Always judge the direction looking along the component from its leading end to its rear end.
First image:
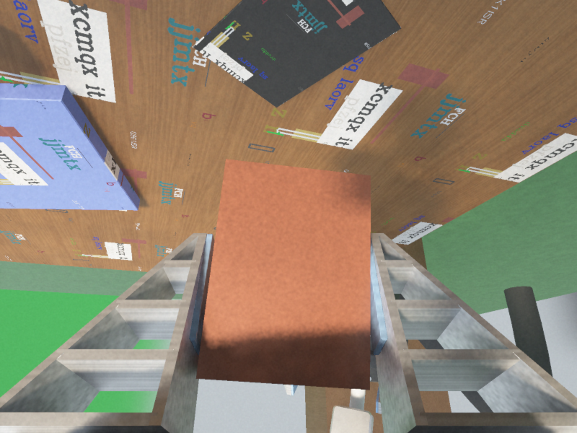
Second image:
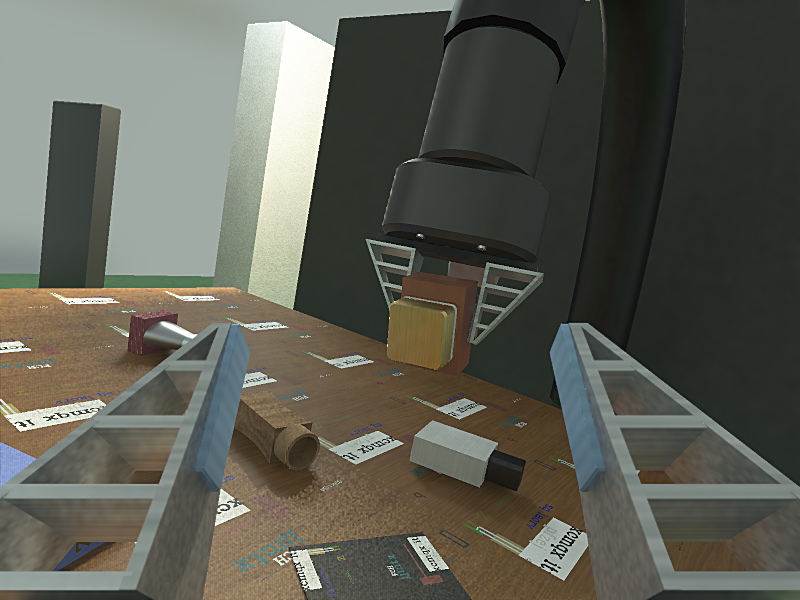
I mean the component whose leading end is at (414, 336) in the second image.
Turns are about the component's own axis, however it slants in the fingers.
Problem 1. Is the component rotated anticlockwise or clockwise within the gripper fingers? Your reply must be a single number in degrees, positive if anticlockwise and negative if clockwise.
4

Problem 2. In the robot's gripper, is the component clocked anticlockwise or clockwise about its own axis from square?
Anticlockwise
